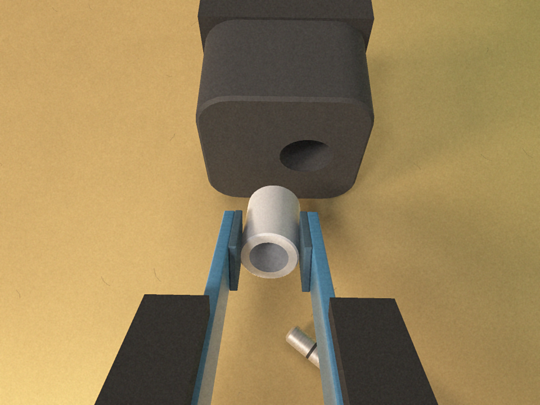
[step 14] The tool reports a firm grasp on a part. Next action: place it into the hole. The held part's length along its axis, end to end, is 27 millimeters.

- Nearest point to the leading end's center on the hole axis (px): (307,190)
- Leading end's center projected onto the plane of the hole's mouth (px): (274,174)
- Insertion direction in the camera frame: [0.02, -0.87, 0.50]

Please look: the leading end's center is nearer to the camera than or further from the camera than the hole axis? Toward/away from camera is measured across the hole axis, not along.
Further

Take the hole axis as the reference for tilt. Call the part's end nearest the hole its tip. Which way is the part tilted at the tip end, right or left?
Right
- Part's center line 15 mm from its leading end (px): (271,233)
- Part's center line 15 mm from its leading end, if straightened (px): (273,246)
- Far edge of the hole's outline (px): (305,171)
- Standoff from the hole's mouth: 13.9 mm

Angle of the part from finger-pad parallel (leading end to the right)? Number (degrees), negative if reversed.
3
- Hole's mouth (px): (306,156)
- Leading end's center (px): (274,207)

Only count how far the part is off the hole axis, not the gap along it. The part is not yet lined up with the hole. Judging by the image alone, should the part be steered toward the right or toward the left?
Toward the right

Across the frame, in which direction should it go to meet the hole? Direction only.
right

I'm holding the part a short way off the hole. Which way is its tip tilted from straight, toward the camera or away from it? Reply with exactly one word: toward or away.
away

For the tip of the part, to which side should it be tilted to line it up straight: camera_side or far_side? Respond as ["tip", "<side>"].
["tip", "camera_side"]
